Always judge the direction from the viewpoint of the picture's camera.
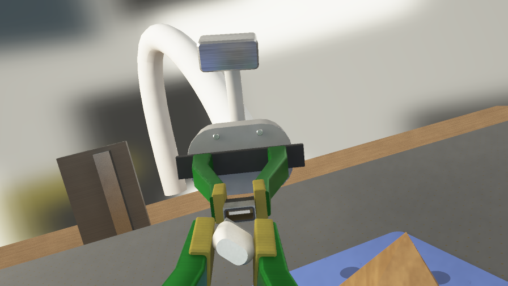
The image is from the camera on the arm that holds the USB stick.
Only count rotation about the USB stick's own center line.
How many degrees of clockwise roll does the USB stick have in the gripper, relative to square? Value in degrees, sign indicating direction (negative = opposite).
30

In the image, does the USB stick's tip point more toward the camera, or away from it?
Away

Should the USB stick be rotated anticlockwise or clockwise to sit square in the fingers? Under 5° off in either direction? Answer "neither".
Anticlockwise
